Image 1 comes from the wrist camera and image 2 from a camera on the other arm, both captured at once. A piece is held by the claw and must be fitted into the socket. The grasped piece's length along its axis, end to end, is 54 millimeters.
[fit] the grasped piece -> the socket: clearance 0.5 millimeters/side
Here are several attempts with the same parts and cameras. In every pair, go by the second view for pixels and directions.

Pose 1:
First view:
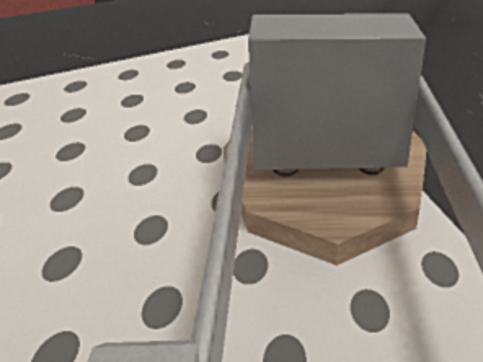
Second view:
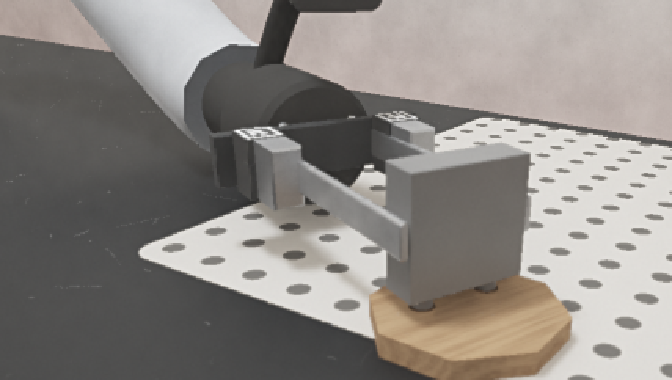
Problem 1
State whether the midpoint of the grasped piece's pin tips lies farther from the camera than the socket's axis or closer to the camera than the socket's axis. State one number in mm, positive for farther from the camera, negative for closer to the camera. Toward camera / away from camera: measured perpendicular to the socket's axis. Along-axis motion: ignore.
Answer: 0.0
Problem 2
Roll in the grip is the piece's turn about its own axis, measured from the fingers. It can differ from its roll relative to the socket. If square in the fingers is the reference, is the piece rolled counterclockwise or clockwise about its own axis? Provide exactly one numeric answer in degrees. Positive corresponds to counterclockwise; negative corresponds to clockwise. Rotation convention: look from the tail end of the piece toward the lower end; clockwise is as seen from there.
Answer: 0.0
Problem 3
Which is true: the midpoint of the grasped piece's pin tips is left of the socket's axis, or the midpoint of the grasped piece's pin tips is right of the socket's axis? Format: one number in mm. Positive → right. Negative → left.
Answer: 0.0
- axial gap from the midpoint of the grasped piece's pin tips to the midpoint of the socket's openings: 0.2 mm

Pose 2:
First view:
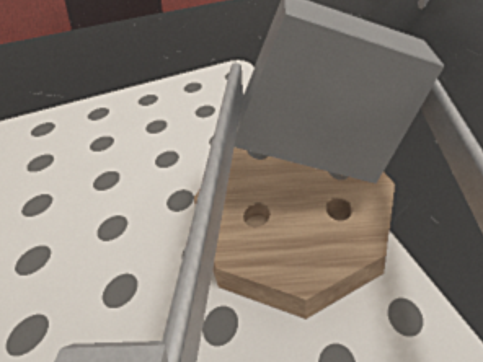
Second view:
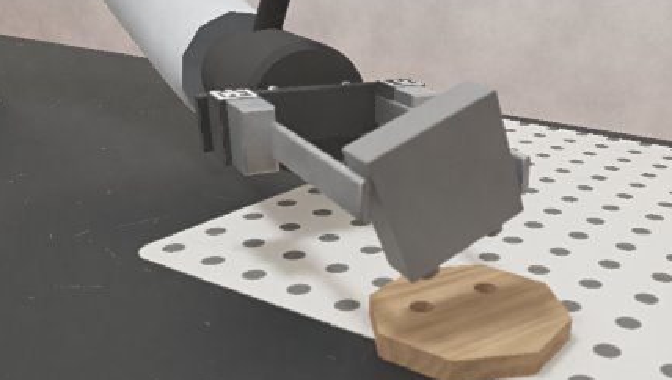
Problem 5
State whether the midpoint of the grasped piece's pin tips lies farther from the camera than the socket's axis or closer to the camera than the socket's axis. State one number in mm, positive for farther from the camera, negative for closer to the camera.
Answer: -2.5
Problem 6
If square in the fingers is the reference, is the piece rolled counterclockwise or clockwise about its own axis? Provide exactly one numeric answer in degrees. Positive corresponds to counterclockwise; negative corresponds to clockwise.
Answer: 2.3
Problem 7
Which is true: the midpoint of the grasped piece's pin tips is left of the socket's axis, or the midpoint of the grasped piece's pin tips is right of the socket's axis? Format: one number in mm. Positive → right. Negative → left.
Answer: 1.9
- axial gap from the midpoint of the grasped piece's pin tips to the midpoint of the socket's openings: 19.6 mm

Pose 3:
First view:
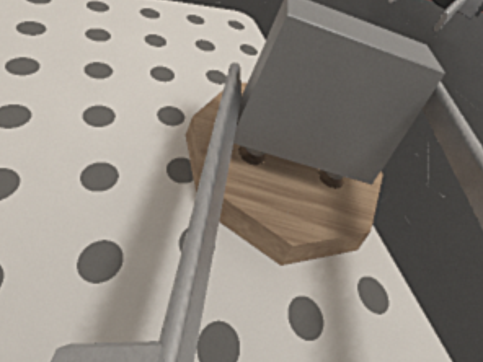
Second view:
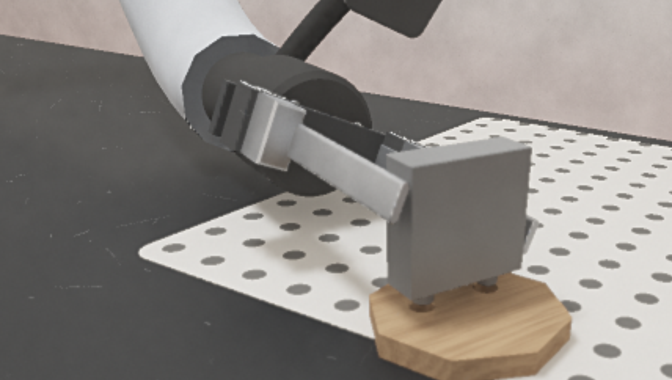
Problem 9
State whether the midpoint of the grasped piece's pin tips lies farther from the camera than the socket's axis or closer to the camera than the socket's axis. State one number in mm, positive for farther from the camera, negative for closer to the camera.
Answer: -0.3
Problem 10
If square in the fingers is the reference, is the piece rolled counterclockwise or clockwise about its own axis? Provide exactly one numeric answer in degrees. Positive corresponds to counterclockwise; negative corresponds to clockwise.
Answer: -0.1
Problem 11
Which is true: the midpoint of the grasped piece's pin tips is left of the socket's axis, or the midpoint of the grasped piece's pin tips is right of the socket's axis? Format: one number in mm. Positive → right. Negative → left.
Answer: 0.2
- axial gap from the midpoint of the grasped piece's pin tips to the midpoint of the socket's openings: 2.4 mm

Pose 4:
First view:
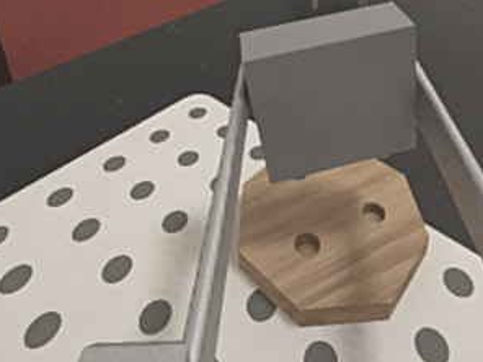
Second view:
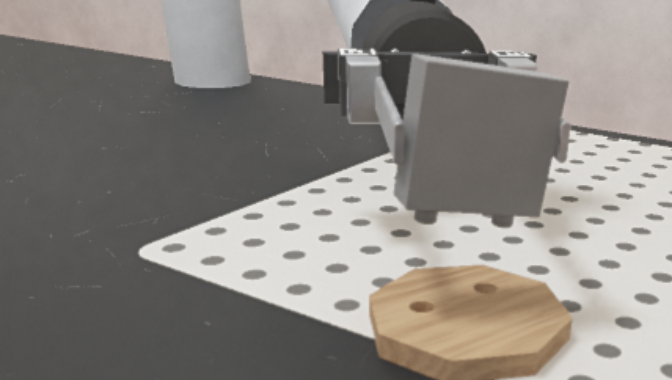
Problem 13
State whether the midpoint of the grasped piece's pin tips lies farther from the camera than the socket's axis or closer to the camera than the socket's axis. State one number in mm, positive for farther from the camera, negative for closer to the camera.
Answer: -1.7
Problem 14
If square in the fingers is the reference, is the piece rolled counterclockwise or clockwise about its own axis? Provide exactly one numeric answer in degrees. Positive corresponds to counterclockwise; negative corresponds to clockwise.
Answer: 9.2
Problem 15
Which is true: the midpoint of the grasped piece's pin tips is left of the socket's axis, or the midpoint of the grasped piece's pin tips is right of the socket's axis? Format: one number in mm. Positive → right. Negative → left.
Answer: 2.2
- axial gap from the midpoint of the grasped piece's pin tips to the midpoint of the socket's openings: 30.2 mm
